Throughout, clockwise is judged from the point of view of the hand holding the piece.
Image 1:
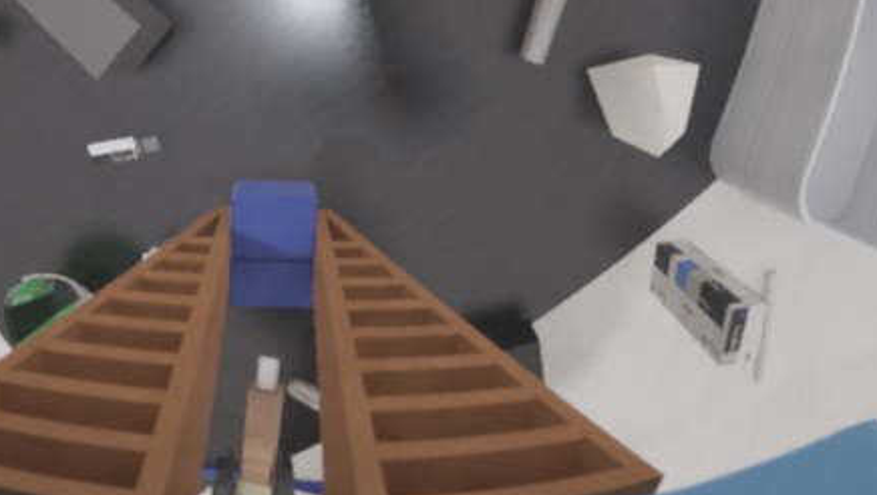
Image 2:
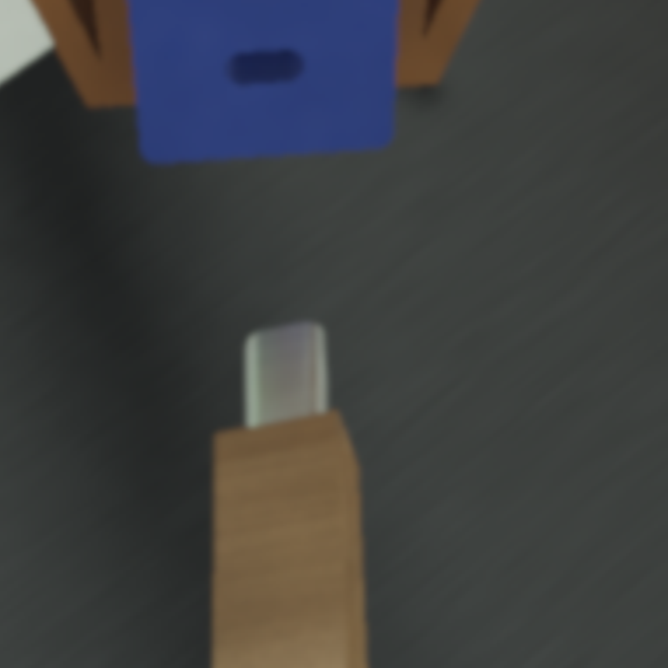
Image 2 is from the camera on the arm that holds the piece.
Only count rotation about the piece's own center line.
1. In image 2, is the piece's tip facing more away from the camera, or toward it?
away

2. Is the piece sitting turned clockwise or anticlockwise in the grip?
anticlockwise
